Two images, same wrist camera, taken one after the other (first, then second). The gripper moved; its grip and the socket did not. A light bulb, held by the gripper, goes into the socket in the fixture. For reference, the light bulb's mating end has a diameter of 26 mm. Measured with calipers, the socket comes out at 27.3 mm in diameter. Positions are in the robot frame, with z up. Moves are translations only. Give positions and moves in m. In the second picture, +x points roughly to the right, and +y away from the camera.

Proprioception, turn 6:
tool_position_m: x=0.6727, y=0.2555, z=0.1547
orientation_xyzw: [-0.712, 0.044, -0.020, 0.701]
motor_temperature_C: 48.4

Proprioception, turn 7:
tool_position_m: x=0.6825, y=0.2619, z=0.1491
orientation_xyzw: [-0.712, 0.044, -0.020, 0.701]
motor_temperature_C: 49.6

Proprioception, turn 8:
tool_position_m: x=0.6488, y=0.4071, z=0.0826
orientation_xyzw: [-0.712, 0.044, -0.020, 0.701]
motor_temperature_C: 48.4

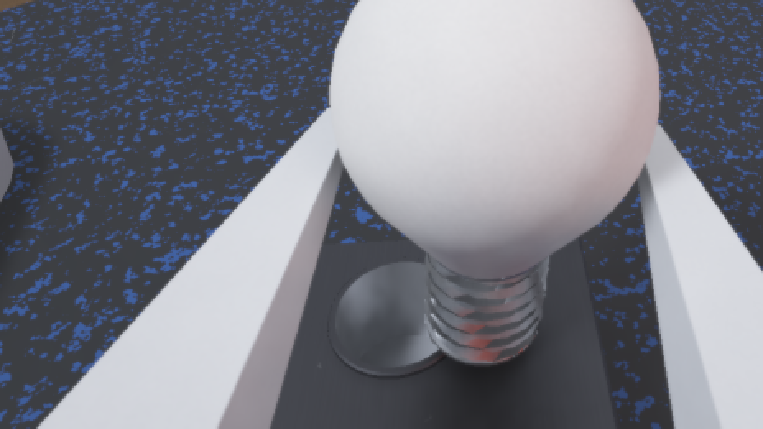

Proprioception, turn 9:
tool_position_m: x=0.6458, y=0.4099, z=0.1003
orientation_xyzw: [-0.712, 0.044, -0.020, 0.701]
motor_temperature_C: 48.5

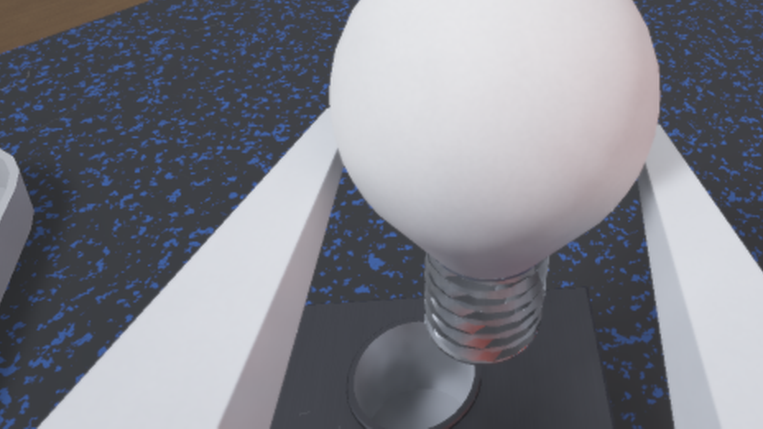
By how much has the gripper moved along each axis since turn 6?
x=-0.0269, y=0.1544, z=-0.0544
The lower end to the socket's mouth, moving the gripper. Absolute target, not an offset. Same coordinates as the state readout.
x=0.6303, y=0.4112, z=0.0811
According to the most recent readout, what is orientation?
[-0.712, 0.044, -0.020, 0.701]
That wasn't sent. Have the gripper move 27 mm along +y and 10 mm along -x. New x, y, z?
x=0.6358, y=0.4369, z=0.1003
